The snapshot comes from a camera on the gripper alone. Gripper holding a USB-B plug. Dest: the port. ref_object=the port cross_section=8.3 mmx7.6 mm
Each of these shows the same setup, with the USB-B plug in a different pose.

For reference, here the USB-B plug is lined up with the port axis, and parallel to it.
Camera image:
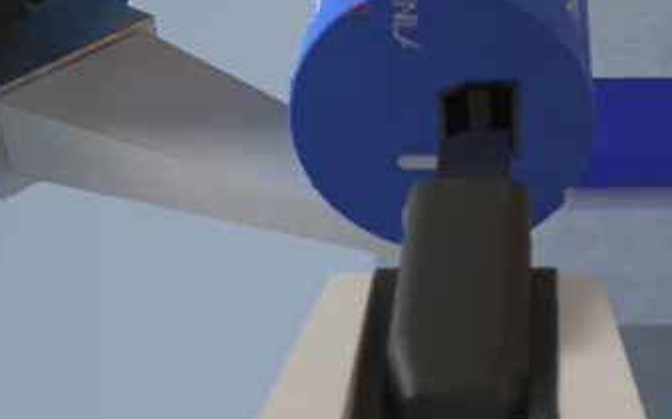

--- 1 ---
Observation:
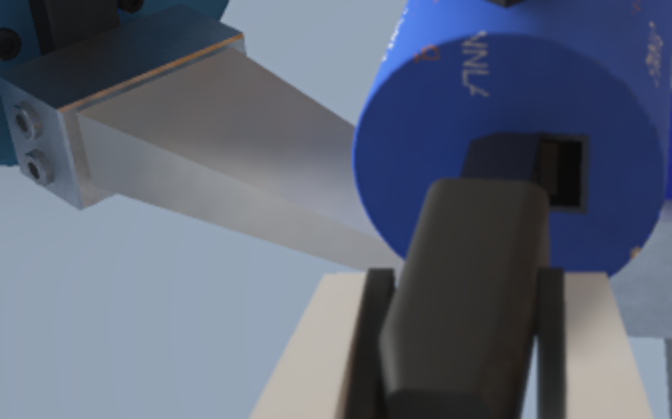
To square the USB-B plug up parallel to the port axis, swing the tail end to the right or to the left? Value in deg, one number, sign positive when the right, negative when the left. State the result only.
0
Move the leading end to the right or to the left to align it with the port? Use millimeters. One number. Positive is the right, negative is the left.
4.3
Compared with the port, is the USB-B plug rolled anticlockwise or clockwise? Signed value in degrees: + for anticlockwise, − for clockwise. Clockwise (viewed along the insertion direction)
1
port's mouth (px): (545, 172)
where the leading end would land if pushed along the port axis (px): (508, 156)

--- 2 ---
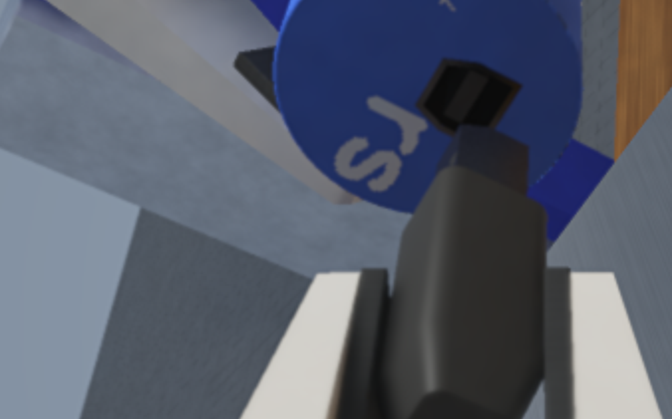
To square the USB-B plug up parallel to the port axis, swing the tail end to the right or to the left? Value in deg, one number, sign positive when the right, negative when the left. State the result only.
0
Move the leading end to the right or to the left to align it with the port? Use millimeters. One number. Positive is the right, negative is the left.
-2.2
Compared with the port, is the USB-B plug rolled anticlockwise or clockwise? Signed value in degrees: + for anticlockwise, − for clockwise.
1
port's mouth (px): (465, 100)
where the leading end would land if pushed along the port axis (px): (484, 107)

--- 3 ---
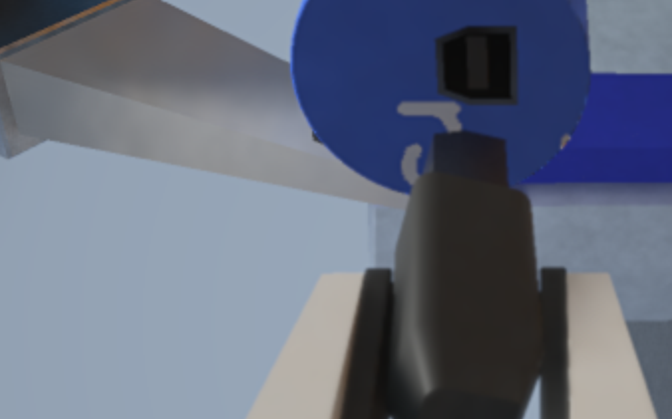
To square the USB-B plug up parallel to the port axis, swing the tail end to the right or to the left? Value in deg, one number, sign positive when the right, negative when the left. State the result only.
-3
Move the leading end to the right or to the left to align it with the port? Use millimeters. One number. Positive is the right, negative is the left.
0.8
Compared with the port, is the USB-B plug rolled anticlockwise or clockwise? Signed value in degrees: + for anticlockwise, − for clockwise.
-17
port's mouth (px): (477, 66)
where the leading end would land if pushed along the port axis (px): (467, 92)

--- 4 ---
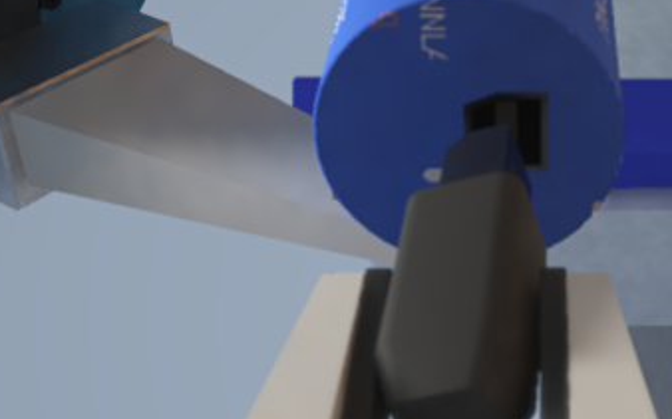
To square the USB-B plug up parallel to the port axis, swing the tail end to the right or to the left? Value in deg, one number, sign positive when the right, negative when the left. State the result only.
2
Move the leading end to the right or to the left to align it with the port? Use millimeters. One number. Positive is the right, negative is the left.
1.9
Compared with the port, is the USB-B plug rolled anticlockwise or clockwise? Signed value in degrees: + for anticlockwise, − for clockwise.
17
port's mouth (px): (506, 132)
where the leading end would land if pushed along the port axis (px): (489, 133)

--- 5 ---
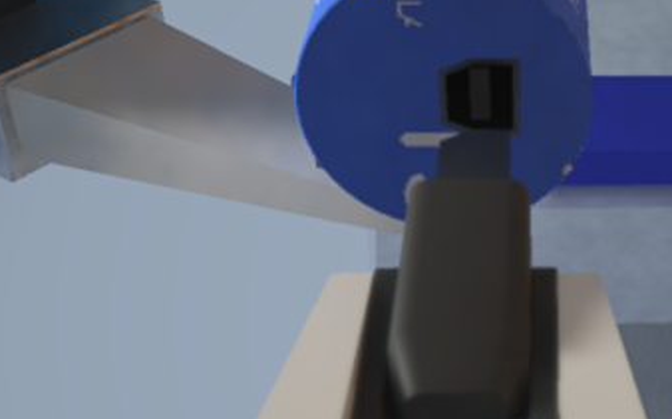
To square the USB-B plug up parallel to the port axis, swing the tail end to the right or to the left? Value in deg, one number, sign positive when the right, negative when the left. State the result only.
0
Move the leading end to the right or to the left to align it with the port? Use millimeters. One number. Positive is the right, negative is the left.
-0.1
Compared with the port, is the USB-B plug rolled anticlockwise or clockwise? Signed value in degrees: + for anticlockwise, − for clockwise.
0
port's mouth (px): (479, 97)
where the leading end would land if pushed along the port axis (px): (480, 97)

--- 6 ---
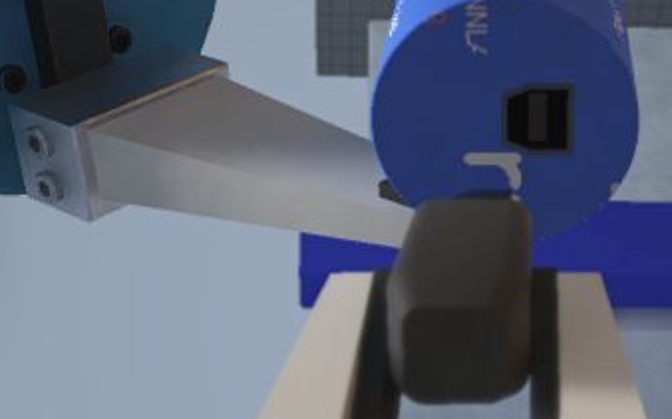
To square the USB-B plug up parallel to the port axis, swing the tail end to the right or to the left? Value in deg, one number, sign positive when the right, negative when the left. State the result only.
1
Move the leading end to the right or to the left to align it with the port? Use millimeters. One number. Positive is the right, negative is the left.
6.3
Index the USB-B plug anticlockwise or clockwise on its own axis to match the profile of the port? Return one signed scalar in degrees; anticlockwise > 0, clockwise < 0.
0
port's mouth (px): (537, 119)
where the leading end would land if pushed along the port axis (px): (487, 119)
